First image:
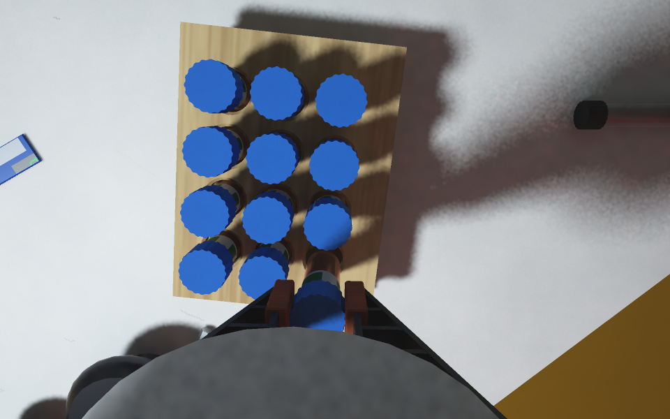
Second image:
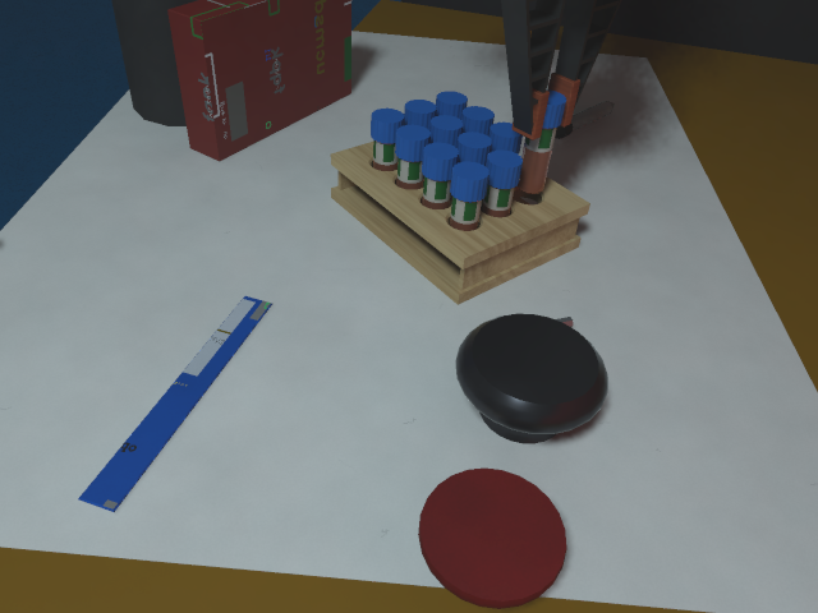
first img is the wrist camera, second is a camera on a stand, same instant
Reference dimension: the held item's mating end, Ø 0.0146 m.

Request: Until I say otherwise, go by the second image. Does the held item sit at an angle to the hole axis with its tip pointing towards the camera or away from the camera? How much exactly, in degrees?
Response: 0 degrees

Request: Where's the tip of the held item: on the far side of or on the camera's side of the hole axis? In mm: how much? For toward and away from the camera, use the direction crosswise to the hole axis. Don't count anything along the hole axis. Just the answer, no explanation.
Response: camera's side, 0.5 mm

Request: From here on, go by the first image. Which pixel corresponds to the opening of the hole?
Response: [323, 260]

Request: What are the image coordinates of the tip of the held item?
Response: [323, 265]

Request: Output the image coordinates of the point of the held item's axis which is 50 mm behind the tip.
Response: [317, 318]

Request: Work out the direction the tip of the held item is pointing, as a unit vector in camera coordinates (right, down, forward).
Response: [0.01, -0.21, 0.98]

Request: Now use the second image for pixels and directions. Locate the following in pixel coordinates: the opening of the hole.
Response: [527, 195]

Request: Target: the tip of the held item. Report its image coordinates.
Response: [530, 187]

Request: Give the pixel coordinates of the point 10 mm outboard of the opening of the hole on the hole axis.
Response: [530, 179]

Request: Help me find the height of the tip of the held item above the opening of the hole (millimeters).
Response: 5.2 mm

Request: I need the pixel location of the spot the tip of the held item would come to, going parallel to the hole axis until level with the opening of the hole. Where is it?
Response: [528, 195]

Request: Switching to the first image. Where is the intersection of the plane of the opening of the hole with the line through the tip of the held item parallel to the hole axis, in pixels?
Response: [323, 261]

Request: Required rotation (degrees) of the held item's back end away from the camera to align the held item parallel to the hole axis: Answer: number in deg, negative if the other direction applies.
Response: 0
